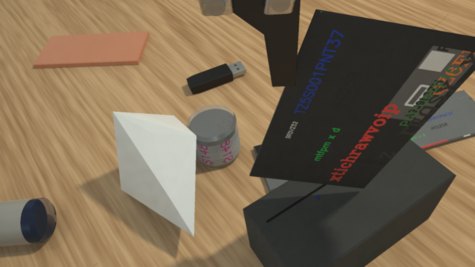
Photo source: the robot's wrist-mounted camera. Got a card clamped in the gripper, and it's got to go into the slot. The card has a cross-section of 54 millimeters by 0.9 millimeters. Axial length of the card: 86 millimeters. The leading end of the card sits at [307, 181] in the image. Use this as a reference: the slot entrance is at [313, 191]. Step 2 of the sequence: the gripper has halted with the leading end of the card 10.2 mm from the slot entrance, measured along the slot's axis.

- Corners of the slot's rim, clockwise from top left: [267, 219], [354, 164], [356, 166], [269, 221]
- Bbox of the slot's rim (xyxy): [267, 164, 356, 221]
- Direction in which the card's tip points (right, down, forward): [-0.18, 0.59, 0.78]
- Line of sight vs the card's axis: 36°
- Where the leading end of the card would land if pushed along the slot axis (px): [306, 193]
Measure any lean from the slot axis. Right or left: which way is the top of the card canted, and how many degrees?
Right, 16 degrees
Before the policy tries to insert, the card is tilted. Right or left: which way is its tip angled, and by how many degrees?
Left, 16 degrees
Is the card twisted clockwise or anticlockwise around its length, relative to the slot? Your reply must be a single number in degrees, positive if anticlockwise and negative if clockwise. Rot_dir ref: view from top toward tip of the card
-33
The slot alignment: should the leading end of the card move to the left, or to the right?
Right
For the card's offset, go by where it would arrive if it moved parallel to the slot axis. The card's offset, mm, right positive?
-3 mm
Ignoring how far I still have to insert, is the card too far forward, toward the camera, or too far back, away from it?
It's too far forward.
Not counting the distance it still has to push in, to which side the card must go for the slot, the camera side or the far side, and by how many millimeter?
To the far side, 1 mm.
